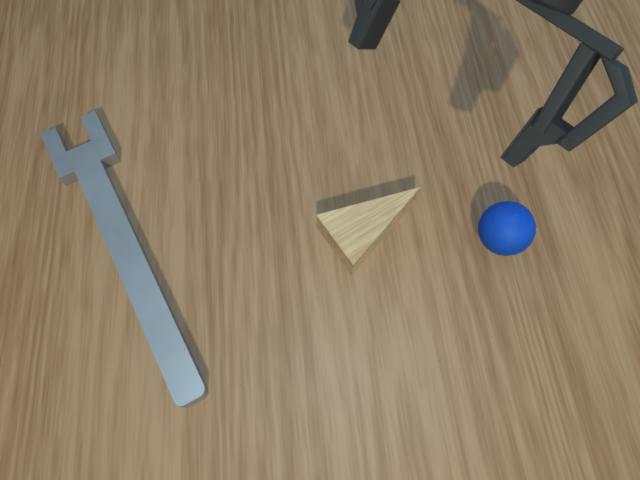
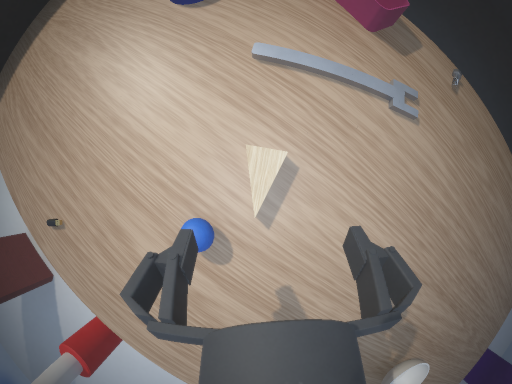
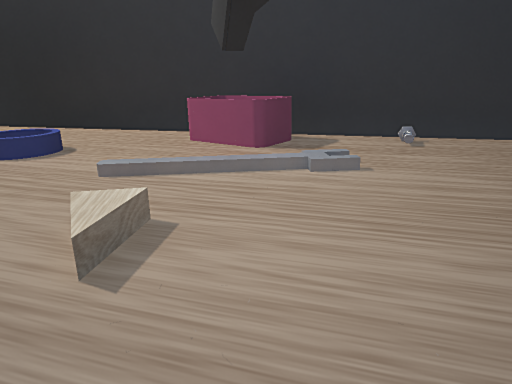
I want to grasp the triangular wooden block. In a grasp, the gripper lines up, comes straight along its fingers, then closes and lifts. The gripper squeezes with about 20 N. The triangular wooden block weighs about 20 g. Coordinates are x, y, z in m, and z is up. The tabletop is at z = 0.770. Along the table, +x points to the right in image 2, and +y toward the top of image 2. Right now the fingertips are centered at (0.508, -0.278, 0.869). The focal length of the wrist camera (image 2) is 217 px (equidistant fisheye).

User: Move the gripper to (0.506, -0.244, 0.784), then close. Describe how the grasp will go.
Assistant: It's held firmly, and lifts cleanly.

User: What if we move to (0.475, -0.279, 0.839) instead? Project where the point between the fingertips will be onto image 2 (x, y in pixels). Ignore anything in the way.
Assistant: (229, 232)

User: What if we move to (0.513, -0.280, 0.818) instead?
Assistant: (274, 228)

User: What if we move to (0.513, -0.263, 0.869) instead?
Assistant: (280, 217)

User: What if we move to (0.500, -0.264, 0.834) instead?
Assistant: (260, 213)
